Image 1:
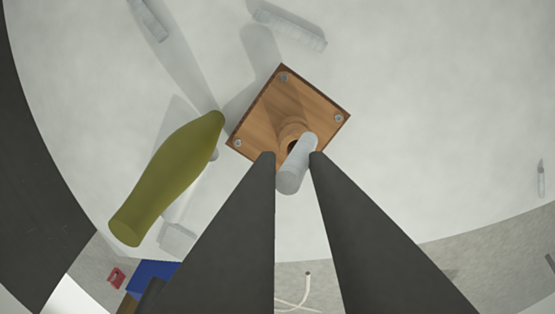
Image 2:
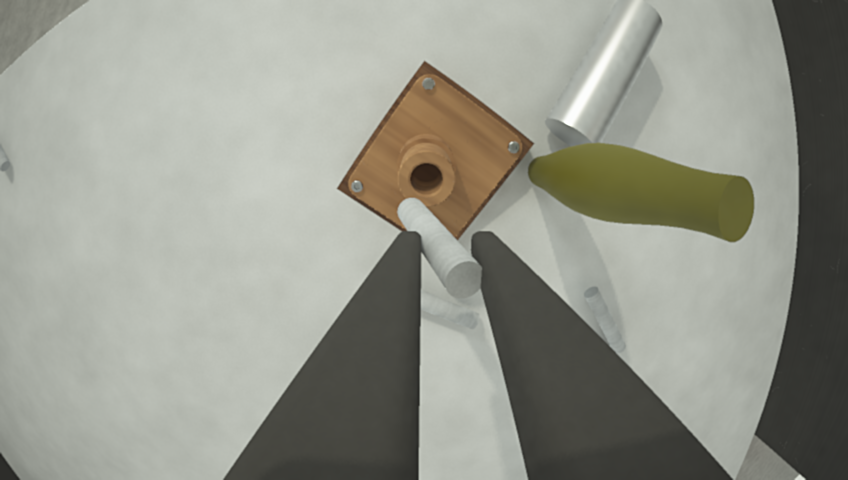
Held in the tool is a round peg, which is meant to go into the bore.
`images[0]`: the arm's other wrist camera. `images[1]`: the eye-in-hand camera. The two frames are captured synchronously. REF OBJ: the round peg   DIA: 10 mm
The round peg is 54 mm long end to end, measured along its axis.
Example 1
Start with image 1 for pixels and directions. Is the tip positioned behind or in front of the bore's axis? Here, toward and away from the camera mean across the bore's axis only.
In front

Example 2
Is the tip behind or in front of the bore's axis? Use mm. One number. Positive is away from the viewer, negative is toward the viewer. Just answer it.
-7.1

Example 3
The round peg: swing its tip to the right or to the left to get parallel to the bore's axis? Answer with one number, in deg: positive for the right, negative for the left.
-15

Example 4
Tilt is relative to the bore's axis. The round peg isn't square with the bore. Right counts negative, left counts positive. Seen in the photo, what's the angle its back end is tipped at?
15°
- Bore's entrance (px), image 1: (297, 149)
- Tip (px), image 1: (309, 140)
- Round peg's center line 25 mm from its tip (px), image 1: (301, 155)
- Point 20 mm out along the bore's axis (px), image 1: (299, 162)
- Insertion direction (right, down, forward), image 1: [0.00, -0.36, 0.93]
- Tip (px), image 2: (411, 211)
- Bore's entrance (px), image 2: (426, 179)
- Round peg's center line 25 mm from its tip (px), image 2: (430, 235)
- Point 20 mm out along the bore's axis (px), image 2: (426, 193)
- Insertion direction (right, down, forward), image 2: [0.00, -0.38, 0.92]
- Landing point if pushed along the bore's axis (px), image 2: (411, 202)
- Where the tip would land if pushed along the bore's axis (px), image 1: (306, 135)
